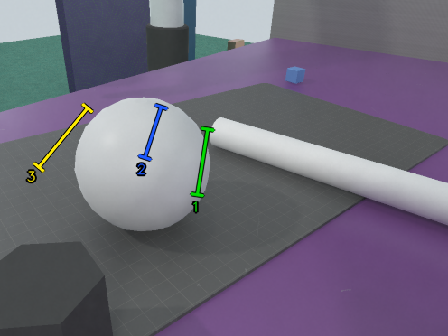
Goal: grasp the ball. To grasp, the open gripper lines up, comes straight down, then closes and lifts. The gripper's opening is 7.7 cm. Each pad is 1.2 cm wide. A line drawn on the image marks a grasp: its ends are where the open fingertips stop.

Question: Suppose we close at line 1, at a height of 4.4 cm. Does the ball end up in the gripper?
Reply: No.
